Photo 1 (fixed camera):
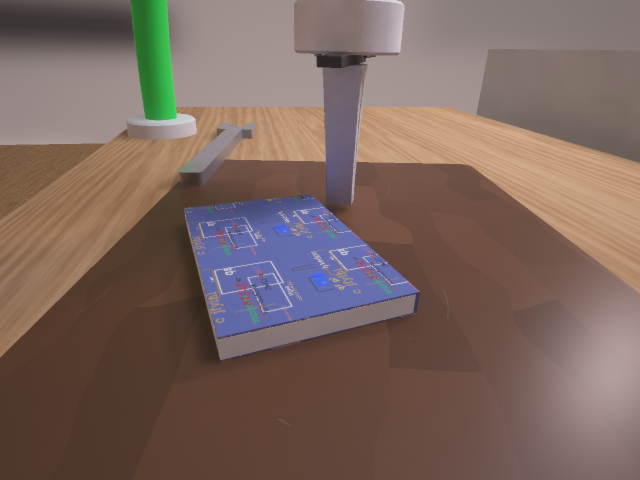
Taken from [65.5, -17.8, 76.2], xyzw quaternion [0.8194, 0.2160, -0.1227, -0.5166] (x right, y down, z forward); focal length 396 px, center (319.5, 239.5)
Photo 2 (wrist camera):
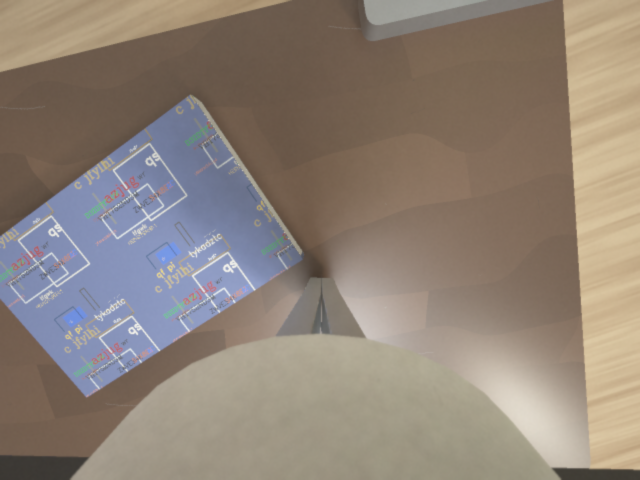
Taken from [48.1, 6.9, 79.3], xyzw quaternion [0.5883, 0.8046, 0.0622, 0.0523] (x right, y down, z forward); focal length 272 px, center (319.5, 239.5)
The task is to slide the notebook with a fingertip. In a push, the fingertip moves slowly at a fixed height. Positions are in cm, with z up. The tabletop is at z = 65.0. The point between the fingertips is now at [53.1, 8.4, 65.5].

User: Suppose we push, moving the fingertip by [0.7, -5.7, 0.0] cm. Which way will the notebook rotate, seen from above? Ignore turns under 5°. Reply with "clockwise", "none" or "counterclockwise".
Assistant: counterclockwise
